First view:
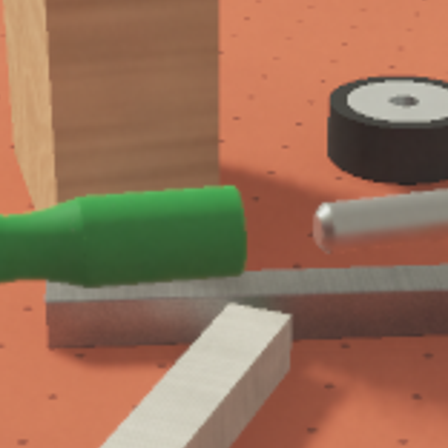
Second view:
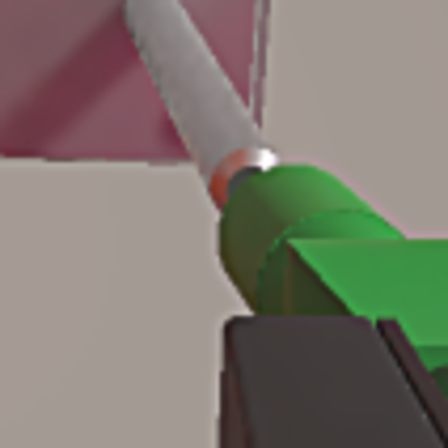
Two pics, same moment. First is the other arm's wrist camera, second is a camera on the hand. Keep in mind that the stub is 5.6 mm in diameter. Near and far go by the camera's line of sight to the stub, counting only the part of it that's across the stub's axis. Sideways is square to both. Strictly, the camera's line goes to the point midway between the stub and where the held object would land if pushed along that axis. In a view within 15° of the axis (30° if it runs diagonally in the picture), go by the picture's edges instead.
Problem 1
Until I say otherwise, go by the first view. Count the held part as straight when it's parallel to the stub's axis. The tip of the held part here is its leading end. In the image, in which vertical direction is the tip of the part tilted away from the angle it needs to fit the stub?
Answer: Down
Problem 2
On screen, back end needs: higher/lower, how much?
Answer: Lower, 2°
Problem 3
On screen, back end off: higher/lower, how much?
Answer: Higher, 2°
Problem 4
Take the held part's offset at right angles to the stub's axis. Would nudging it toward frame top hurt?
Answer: Yes
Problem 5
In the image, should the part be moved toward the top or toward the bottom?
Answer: Bottom
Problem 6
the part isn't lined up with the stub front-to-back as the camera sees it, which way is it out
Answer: forward, toward the camera
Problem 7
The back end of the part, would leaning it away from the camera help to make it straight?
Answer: No
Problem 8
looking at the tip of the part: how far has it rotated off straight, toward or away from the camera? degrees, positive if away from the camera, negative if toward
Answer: -5°
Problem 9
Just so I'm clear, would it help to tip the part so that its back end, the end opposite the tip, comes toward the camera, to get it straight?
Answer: Yes
